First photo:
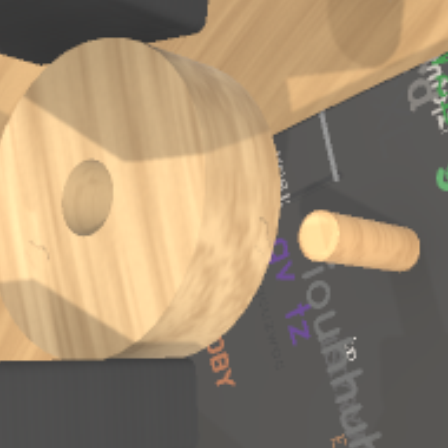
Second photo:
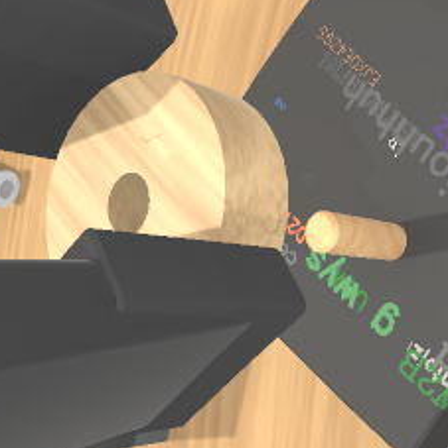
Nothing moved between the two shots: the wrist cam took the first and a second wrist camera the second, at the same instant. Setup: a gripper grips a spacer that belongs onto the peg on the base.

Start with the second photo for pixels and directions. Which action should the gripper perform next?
It's lined up and straight, so guide it straight on.

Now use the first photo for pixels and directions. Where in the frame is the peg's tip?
(315, 235)

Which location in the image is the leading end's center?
(167, 210)

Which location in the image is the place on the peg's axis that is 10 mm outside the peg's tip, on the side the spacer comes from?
(276, 228)

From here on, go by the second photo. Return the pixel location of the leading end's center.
(195, 213)

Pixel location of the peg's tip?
(319, 231)

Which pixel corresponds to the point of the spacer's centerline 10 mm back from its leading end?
(148, 207)

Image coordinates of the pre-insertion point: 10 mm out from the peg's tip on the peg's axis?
(286, 226)

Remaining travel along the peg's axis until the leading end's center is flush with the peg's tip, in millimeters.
33.4 mm

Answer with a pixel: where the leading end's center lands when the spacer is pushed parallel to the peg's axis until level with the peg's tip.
(319, 231)

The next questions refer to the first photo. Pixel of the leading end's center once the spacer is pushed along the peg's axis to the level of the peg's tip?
(315, 235)
